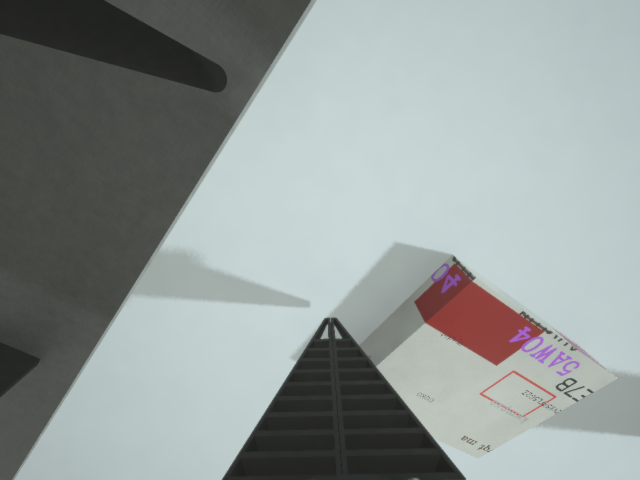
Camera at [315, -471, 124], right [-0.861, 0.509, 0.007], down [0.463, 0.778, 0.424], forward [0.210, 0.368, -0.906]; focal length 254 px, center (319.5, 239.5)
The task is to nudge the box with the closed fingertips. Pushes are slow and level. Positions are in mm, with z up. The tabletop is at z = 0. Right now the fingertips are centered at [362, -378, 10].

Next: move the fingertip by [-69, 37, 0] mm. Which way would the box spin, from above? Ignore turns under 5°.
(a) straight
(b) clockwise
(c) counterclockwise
b
